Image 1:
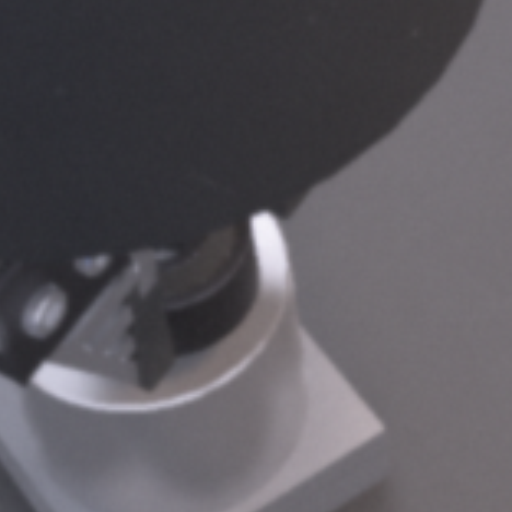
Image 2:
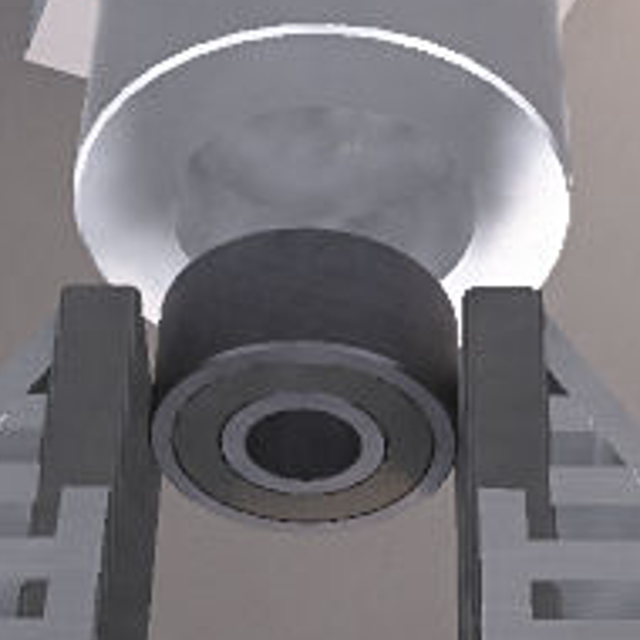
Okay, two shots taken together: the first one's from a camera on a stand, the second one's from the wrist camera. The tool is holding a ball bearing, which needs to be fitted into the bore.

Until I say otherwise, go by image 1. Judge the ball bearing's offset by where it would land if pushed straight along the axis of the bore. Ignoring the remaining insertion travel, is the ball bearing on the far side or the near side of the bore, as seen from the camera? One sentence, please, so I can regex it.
It is on the near side.
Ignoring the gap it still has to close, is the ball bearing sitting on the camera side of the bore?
Yes
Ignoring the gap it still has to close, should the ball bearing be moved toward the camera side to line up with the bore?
No
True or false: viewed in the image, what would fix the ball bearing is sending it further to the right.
False
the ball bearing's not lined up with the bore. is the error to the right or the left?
to the right
